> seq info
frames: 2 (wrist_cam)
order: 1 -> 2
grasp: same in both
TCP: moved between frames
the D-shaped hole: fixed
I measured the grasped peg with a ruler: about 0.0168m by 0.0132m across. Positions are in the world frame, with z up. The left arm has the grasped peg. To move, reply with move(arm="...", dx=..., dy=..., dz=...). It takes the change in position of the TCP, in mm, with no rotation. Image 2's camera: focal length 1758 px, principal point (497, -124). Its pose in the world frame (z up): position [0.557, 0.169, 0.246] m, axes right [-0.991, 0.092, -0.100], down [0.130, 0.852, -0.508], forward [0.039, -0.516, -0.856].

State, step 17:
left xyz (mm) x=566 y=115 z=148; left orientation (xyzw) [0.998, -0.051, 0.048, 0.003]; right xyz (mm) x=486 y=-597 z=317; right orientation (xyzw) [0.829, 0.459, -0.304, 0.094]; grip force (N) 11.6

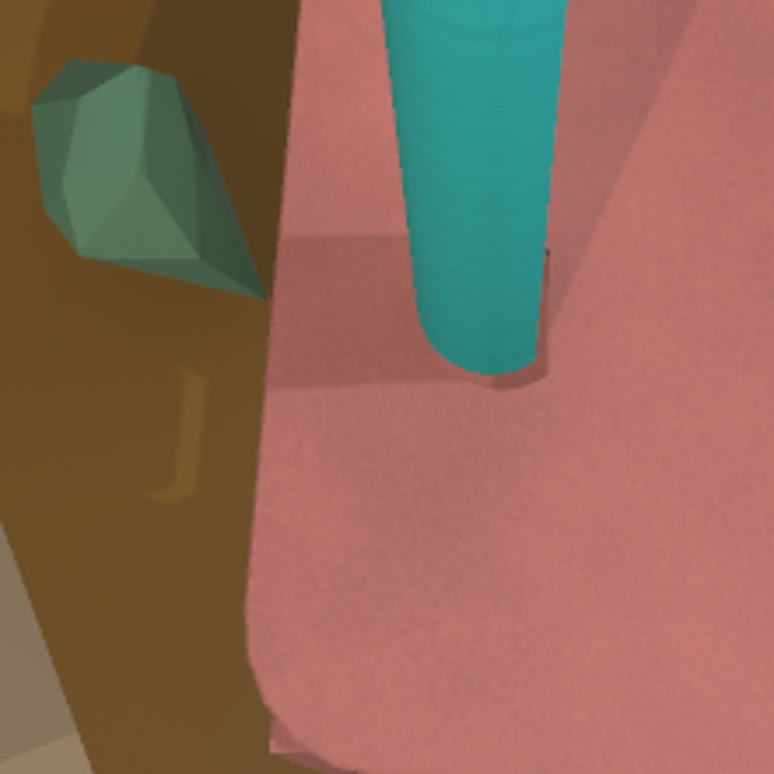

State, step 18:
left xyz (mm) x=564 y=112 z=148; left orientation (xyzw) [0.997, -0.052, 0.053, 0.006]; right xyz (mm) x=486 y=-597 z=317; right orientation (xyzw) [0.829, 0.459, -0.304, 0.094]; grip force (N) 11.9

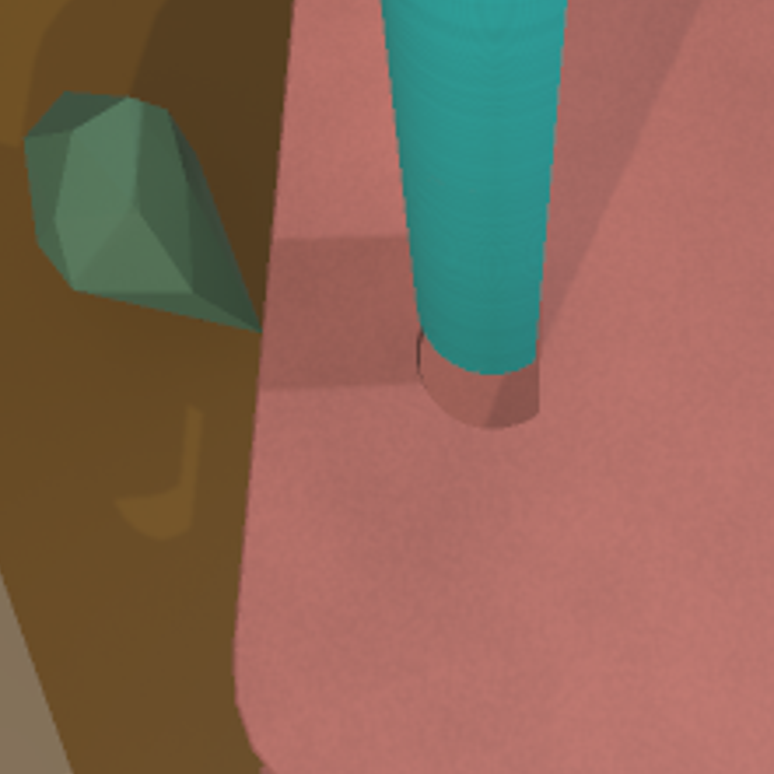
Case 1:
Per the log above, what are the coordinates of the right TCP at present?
x=486 y=-597 z=317
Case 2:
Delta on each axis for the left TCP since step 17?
x=-2 y=-3 z=0
